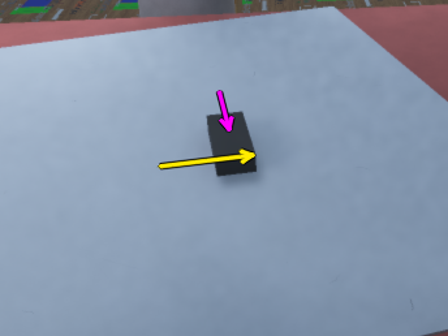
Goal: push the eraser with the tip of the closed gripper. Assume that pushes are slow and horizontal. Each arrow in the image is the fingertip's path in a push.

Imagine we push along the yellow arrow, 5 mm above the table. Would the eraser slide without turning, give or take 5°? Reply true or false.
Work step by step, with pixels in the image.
The push goes from [160, 166] to [252, 155].
In the image, it goes mostly right.
The center of mass is at [230, 142].
The push's line passes below the center of mass.
Pushing right, below the center of mass, turns it counterclockwise.
Answer: false
